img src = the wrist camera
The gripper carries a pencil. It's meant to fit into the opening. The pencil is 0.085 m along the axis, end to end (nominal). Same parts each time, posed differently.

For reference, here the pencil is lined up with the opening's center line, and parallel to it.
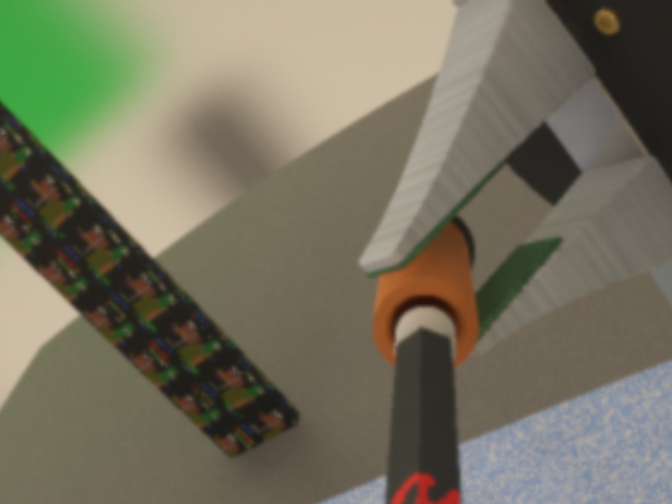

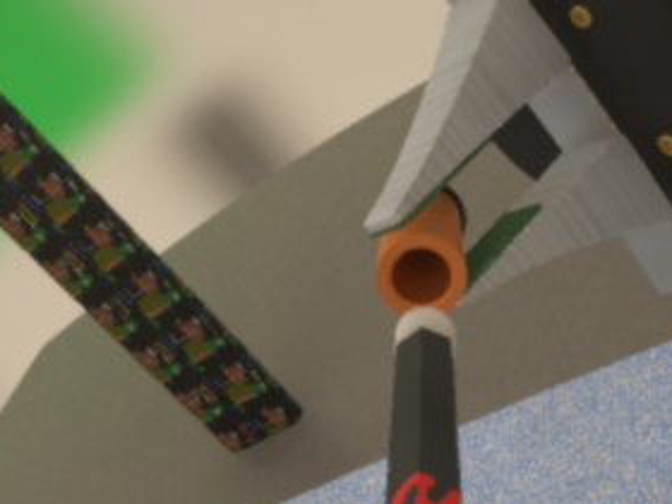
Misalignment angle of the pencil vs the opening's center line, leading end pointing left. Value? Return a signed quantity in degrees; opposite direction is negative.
0

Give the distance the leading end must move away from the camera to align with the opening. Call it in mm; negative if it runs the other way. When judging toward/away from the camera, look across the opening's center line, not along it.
0.1
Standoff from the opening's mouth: 24.2 mm

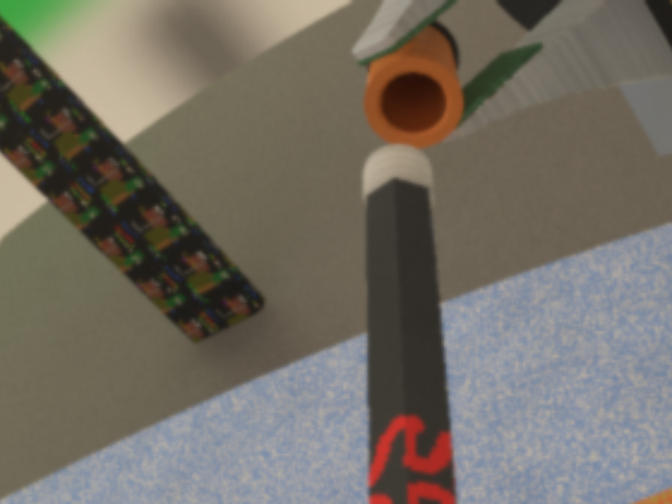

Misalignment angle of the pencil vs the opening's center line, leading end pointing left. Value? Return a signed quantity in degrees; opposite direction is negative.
2

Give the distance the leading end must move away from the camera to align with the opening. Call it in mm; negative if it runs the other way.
-0.9
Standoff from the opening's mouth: 30.6 mm

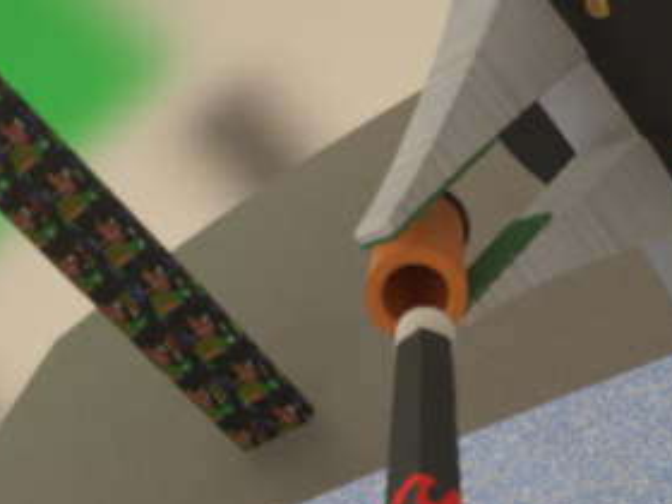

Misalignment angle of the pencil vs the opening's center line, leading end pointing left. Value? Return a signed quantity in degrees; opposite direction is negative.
1

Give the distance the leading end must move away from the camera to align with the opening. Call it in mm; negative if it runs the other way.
-2.6
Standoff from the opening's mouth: 7.5 mm

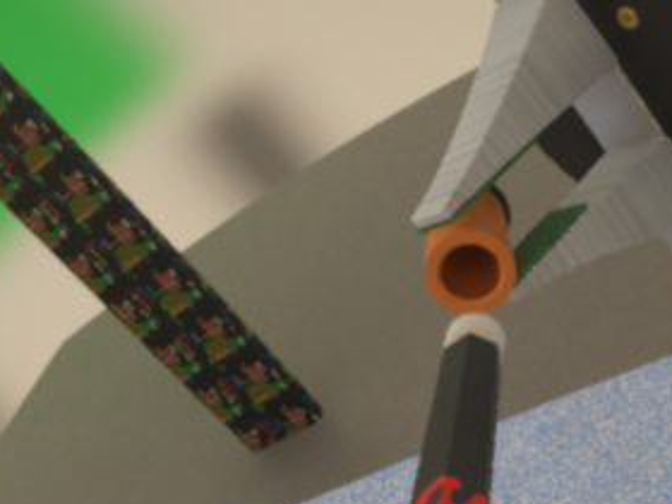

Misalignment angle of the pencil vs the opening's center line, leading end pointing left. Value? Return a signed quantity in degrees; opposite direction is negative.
-5

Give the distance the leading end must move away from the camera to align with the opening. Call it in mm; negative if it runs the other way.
-1.6
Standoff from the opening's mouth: 24.6 mm

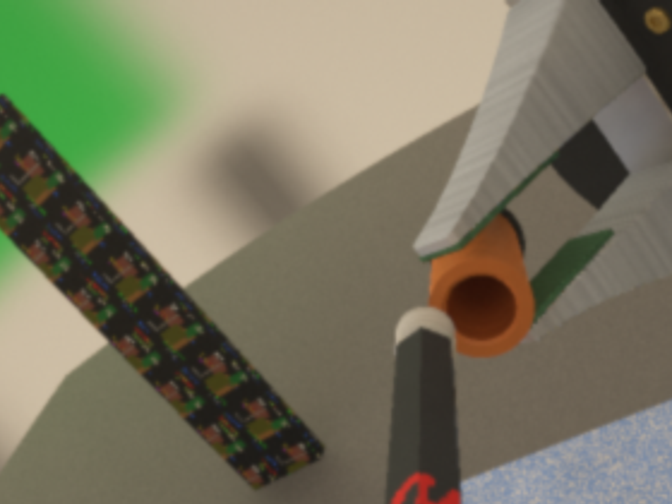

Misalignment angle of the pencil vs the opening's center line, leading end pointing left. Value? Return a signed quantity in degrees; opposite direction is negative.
2

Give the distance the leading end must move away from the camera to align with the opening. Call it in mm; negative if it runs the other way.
-3.1
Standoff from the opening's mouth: 1.7 mm

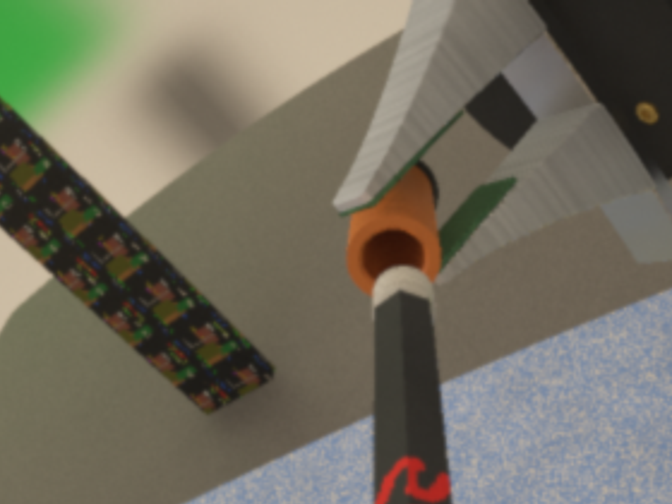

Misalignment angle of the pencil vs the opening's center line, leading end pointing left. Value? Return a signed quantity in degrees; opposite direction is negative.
1

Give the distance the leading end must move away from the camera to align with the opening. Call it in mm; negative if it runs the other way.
3.3
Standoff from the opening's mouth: 20.8 mm

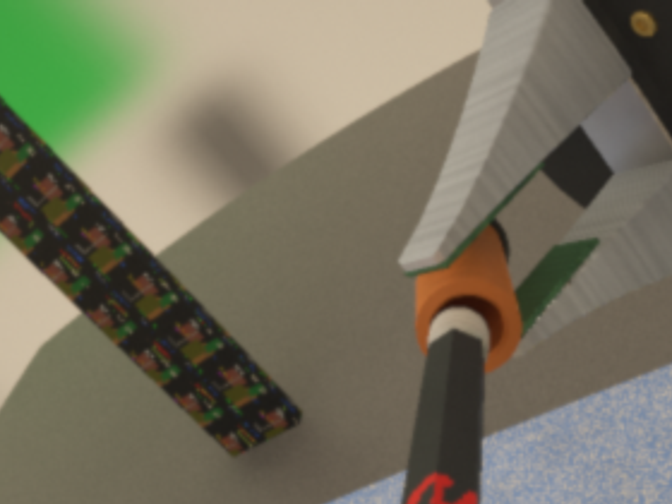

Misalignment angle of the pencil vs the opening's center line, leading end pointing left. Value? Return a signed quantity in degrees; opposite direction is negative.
-4

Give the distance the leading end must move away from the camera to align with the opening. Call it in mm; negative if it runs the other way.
-0.2
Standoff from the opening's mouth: 0.4 mm
